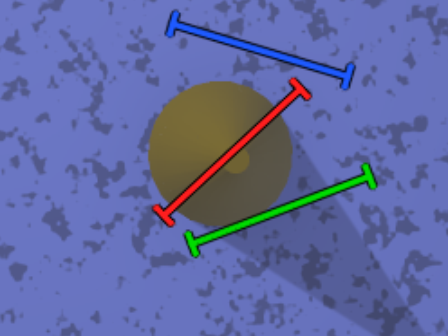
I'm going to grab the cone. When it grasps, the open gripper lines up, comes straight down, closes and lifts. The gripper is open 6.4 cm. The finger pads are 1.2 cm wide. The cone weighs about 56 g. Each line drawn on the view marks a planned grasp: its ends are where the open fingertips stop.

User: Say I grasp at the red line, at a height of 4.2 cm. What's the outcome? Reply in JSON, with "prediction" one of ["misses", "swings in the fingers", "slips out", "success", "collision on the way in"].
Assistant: {"prediction": "success"}
